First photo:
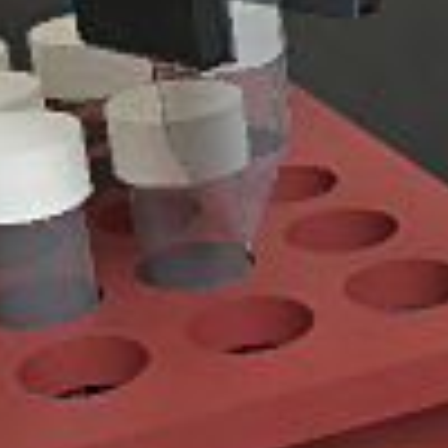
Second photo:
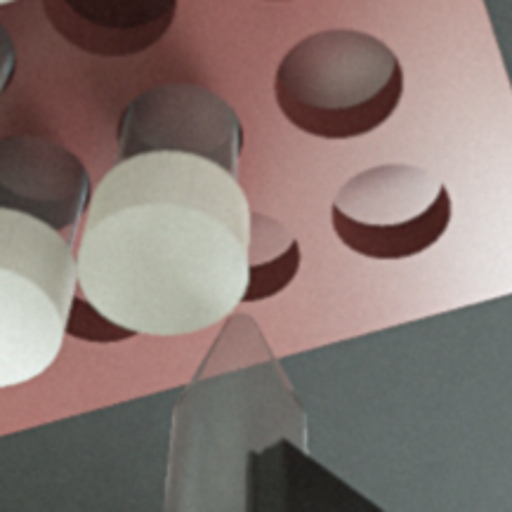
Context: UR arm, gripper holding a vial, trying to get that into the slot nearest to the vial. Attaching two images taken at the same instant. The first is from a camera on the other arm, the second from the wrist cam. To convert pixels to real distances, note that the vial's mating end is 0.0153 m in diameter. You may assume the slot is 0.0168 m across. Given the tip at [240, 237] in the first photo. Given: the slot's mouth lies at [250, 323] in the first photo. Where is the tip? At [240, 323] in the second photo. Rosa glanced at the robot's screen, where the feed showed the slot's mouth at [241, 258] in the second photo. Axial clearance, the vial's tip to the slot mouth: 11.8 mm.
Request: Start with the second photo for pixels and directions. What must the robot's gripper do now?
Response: It's lined up and straight, so guide it straight in.

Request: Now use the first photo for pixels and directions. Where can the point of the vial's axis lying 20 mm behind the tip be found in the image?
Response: [222, 81]

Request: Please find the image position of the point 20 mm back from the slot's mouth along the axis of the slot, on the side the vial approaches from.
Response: [233, 176]

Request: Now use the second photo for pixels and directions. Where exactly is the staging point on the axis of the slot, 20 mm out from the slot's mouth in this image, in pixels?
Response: [239, 379]

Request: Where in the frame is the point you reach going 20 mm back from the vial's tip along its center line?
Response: [238, 472]

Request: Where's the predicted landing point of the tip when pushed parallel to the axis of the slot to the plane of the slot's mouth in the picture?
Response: [242, 256]

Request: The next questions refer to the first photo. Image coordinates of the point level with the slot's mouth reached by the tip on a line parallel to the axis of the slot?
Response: [250, 322]
